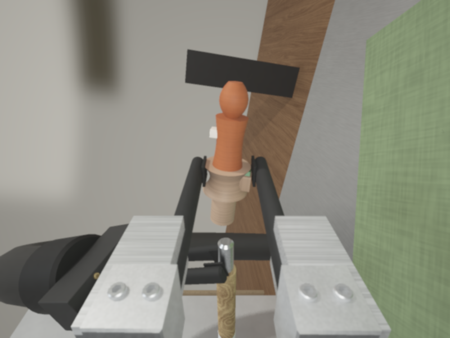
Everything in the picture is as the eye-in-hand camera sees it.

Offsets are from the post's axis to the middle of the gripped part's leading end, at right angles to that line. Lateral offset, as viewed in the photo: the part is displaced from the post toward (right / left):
Left
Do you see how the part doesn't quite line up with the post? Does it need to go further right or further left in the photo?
It needs to go further right.
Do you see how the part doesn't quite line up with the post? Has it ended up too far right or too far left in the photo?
It's ended up too far left.
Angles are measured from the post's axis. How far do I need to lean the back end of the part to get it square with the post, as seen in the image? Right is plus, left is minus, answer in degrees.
-5°
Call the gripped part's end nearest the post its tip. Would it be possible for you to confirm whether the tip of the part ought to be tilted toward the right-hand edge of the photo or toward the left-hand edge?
It ought to be tilted toward the right-hand edge.
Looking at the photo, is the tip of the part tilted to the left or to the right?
To the left.
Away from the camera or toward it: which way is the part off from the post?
away
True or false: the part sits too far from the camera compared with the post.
True
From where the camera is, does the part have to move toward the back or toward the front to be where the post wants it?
front
